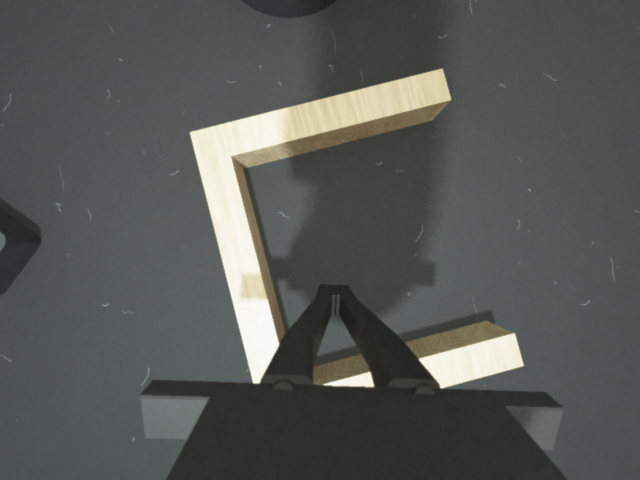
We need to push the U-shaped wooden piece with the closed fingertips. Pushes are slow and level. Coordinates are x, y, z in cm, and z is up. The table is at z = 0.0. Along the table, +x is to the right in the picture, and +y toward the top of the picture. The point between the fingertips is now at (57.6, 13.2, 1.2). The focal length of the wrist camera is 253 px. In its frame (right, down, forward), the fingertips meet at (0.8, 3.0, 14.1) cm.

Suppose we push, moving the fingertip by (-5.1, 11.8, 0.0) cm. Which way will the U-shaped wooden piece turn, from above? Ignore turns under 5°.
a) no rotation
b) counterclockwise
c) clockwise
a

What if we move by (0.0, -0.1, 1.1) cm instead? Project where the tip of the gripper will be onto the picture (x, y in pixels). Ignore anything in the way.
(335, 300)

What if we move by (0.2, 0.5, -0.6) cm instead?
(336, 283)
